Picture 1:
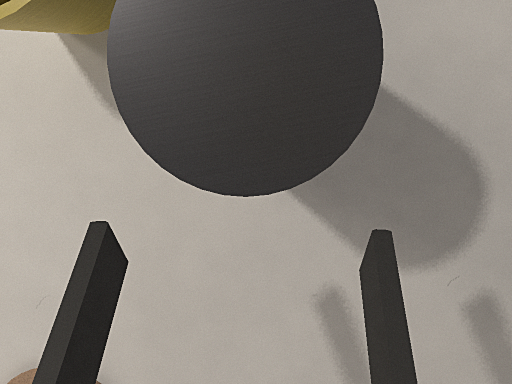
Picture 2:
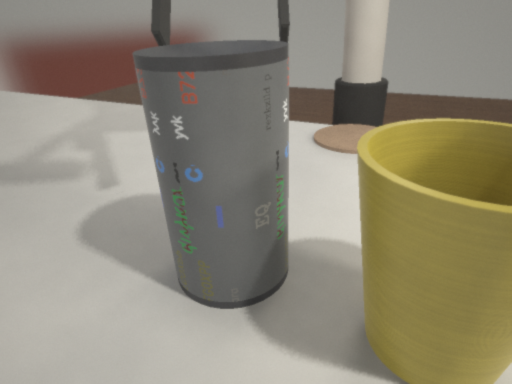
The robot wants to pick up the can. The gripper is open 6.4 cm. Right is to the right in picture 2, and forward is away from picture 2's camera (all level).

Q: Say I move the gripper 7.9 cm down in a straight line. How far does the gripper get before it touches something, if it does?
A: All the way
